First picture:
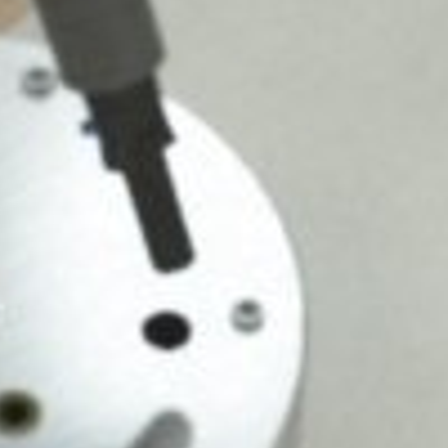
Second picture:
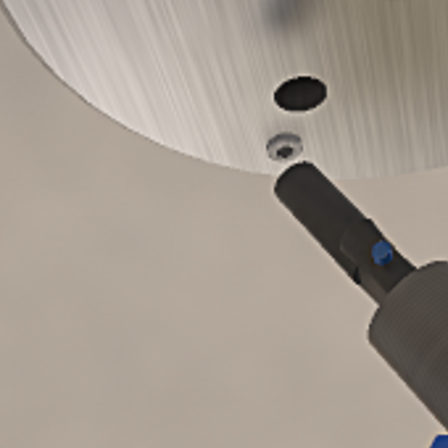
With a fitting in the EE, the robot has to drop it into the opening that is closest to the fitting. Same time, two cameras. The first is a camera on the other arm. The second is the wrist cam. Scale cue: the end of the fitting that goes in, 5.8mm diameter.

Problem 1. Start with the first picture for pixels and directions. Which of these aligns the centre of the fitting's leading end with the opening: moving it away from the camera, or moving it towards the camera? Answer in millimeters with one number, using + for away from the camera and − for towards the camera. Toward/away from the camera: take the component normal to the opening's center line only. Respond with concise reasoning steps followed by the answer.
The first picture: leading end at (174, 263), opening at (166, 330)
The second picture: leading end at (294, 179), opening at (300, 94)
Let g be the gap along the axis, d the offset away from the first picture's camera, and s the offset to the right in the first picture
s ≈ 0.9 mm
In the first picture it looks 7.5 mm out along the axis: 0.62 g + 0.78 d = 7.5
In the second picture it looks -2.2 mm across the axis (right is positive): 0.85 d - 0.52 s = -2.2
Solving: g = 14.7 mm, d = -2.0 mm
Final answer: 2.0
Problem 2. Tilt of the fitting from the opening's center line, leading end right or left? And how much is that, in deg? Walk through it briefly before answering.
Leading end at (174, 263)
30 mm back along its center line: (97, 16)
If it were straight, that would be at (175, 68)
The difference has a component of 79.0 px left
At about 9.79 px/mm, that's 79.0 / 9.79 = 8.1 mm
Its back end leans asin(8.1 / 30) = 16° that way, so its leading end points right
Final answer: right, 16°
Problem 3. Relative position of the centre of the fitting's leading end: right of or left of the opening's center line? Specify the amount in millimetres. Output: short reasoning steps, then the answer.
Leading end at (174, 263), opening at (166, 330)
Gap along the axis ≈ 14.7 mm
Pushed straight in, it lands at (174, 343)
Its miss has a component of 7.8 px right
Scale that way ≈ 8.28 px/mm
Offset = 7.8 / 8.28 = 0.9 mm
Final answer: right, 0.9 mm
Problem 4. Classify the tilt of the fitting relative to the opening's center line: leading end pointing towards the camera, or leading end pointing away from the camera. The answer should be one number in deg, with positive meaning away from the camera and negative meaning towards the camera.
-21
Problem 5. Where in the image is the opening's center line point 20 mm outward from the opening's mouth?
(166, 218)
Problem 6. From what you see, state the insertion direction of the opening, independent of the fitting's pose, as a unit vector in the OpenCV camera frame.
[-0.06, 0.49, 0.87]
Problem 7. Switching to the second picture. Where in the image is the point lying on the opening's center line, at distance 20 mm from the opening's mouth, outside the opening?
(318, 210)
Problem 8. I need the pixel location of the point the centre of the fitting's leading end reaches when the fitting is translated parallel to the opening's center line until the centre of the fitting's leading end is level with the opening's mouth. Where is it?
(283, 96)
